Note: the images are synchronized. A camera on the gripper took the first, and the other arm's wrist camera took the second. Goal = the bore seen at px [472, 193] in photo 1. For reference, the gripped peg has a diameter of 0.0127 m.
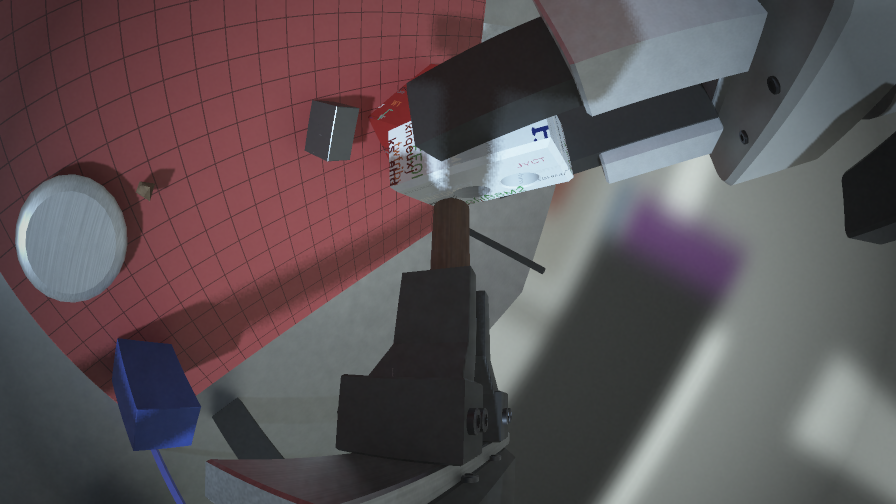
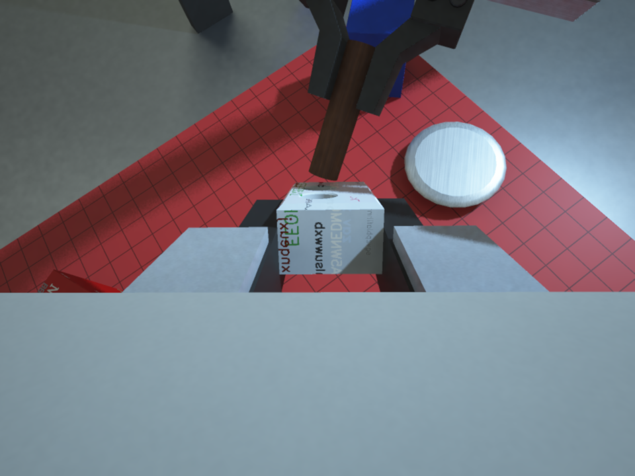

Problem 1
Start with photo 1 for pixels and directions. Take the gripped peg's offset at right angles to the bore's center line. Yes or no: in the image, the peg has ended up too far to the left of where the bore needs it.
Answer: Yes

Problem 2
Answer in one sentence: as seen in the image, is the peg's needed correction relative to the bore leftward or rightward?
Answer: Its needed correction is rightward.

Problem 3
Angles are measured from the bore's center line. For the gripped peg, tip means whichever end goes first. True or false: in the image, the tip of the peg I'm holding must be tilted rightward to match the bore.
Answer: False

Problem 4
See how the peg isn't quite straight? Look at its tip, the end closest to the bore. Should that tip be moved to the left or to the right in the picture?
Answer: Left

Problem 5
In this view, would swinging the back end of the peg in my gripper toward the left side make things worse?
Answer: Yes

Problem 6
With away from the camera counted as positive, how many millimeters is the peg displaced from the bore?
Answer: 2.5 mm

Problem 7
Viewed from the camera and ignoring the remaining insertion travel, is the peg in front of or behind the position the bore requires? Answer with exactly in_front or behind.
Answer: behind

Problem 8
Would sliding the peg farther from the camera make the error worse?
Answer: Yes

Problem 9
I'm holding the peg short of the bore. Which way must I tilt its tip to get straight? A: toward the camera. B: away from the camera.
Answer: A
